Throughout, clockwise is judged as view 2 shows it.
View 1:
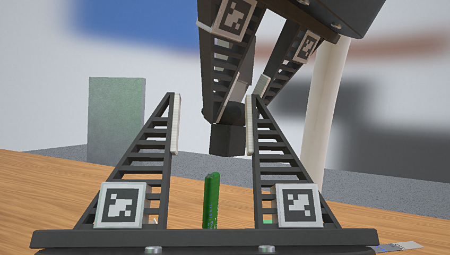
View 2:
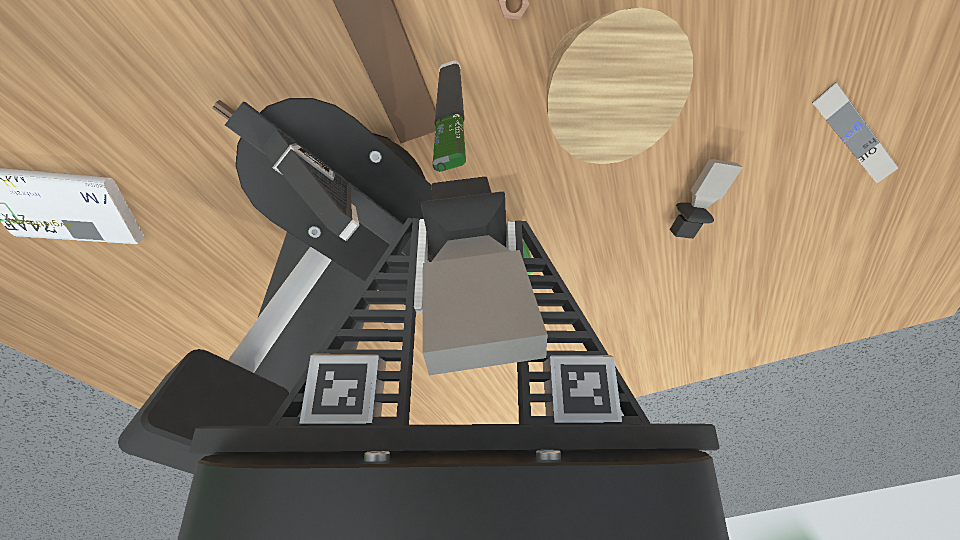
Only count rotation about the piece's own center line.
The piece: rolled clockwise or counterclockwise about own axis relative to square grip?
Counterclockwise
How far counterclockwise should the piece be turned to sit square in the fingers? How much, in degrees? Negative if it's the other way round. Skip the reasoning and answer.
-7
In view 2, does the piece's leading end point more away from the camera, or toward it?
Away
